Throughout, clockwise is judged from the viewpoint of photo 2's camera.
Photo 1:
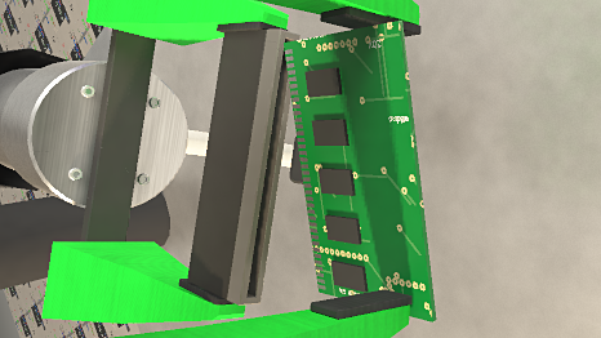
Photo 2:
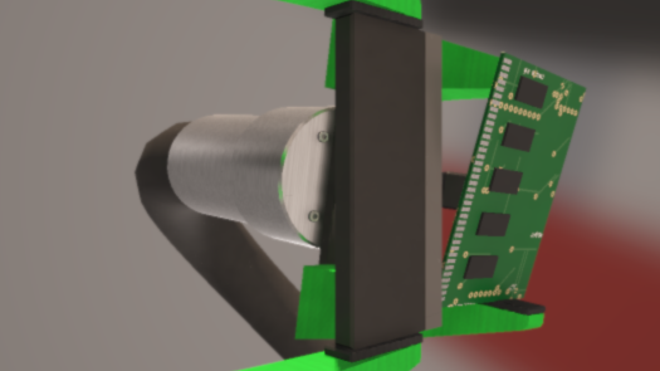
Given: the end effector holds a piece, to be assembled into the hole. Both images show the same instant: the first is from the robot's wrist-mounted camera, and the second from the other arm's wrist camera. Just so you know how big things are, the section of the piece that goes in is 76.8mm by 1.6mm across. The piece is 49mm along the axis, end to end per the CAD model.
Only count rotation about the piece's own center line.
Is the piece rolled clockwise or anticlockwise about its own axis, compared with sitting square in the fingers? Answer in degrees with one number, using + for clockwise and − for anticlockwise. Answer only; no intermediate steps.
12
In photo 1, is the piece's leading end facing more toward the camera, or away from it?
away
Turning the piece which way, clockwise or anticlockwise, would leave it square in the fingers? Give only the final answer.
anticlockwise
